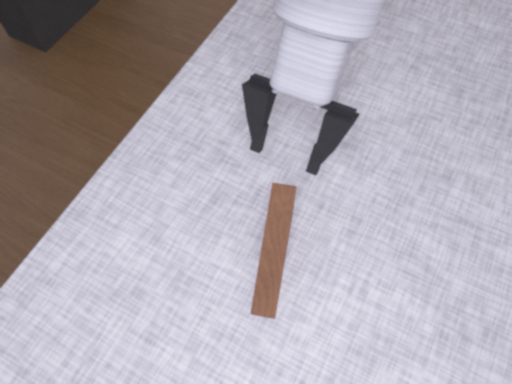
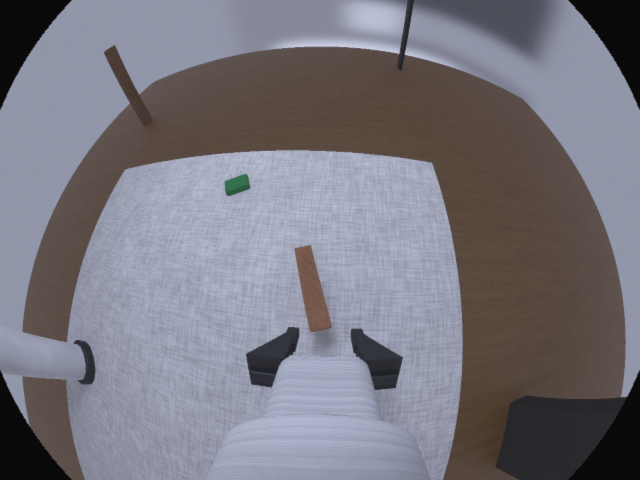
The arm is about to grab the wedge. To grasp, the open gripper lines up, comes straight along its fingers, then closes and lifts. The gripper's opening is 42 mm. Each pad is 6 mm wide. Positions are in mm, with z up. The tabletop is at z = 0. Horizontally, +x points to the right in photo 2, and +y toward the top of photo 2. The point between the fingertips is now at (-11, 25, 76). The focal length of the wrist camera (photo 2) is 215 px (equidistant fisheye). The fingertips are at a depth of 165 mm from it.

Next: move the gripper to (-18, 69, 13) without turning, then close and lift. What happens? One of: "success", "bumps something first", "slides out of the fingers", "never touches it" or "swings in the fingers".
success

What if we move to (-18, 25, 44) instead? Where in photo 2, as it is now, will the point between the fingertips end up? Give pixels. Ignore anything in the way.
(317, 333)

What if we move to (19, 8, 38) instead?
(355, 349)

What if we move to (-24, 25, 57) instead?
(311, 333)

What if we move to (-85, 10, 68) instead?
(241, 345)

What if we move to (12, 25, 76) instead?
(353, 332)

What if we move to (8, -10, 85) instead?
(349, 375)

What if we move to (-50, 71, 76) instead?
(281, 279)
